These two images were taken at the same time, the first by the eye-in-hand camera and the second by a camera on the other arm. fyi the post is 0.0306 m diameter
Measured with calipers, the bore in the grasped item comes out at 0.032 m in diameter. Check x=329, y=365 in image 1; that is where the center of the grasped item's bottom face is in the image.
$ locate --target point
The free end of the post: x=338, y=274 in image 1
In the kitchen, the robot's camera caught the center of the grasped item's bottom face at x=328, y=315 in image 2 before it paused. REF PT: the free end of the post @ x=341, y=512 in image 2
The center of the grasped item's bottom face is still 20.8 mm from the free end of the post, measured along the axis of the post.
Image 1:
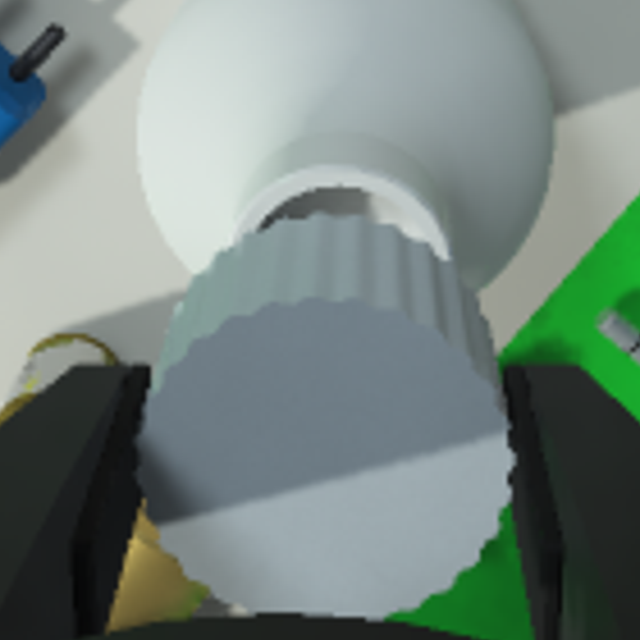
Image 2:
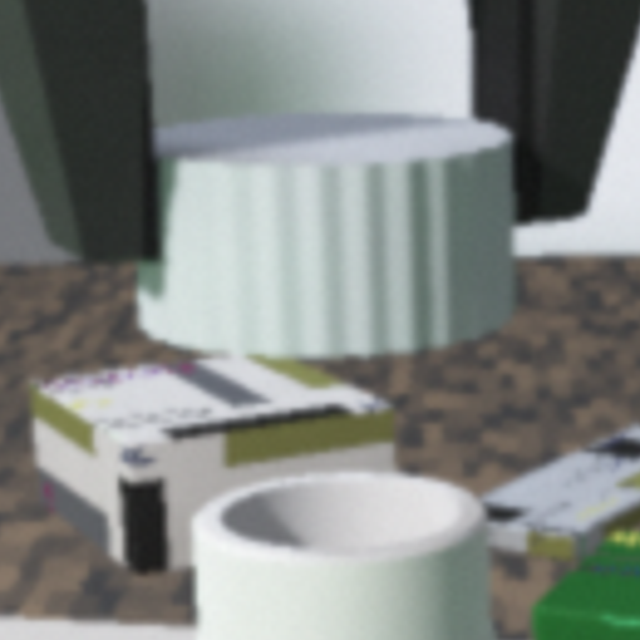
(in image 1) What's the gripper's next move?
It's lined up and straight, so slide it straight on.

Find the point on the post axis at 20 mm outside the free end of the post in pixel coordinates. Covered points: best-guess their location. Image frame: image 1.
x=334, y=361

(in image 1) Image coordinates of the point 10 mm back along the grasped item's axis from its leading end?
x=326, y=419

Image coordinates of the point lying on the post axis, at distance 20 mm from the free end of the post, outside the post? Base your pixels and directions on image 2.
x=333, y=323

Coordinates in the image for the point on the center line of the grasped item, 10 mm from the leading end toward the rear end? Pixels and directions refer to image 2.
x=324, y=216

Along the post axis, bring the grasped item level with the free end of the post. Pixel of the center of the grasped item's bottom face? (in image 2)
x=336, y=513

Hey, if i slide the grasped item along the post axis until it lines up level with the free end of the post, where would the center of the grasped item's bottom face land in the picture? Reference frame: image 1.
x=335, y=274
